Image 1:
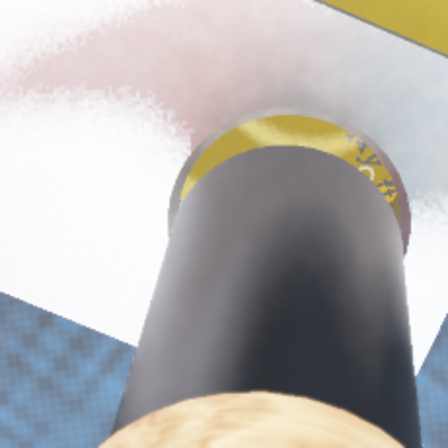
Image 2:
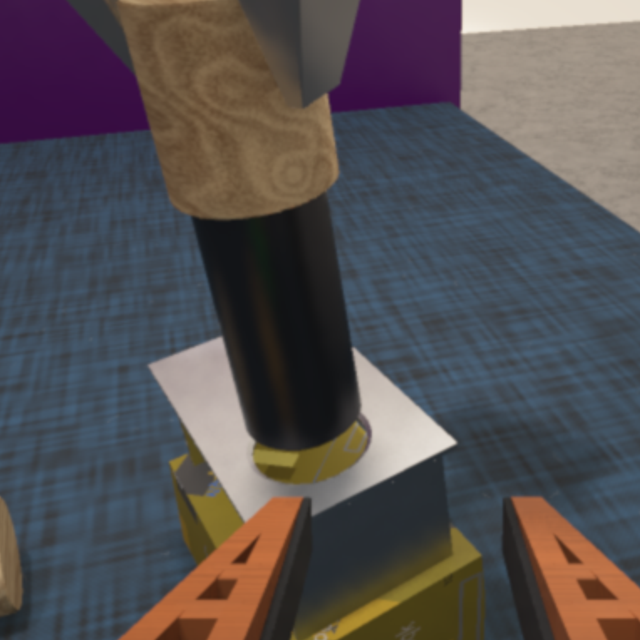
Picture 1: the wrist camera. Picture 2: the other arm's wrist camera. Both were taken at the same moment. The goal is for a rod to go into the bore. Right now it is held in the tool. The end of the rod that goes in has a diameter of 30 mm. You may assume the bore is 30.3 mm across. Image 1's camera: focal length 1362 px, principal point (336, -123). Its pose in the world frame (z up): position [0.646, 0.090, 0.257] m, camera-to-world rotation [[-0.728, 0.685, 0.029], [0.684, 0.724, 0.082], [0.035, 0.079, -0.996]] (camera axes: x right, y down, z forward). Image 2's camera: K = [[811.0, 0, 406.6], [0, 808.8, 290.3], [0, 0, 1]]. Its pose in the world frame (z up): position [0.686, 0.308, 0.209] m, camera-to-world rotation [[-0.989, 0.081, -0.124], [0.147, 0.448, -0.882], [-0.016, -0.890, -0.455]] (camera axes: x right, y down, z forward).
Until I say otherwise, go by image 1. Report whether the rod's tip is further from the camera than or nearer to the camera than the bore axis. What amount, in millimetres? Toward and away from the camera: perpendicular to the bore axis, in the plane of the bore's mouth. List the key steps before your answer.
Image 1: tip at (286, 249), bore at (288, 224)
Image 2: tip at (304, 417), bore at (309, 440)
Let g be the gap along the axis, d the offset away from image 1's camera, and s the offset to the right in image 1
s ≈ 0.0 mm
In image 1 it looks 3.2 mm out along the axis: 0.41 g + 0.91 d = 3.2
In image 2 it looks 6.1 mm out along the axis: 0.78 g - 0.37 d - 0.51 s = 6.1
Solving: g = 7.8 mm, d = 0.0 mm
Answer: 0.0 mm
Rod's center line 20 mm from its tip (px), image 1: (279, 325)
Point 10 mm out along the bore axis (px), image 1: (285, 257)
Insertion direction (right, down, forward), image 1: [0.01, -0.17, 0.99]
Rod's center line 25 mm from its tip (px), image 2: (287, 336)
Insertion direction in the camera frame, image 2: [0.10, 0.86, 0.50]
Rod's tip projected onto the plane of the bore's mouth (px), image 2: (309, 440)
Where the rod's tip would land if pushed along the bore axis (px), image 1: (288, 224)
